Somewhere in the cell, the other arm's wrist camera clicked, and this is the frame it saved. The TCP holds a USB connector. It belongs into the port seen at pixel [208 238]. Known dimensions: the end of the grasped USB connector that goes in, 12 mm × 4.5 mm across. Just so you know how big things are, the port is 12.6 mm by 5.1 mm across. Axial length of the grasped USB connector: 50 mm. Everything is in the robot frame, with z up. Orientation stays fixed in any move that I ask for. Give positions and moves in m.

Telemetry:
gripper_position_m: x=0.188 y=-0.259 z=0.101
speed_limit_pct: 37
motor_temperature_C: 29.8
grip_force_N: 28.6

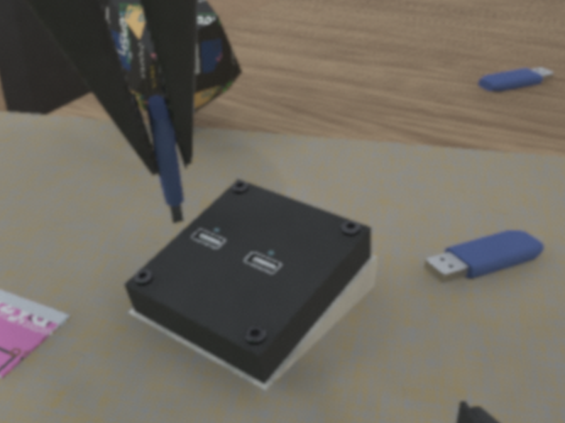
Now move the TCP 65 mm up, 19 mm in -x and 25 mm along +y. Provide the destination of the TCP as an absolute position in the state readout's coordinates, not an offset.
x=0.169 y=-0.234 z=0.166
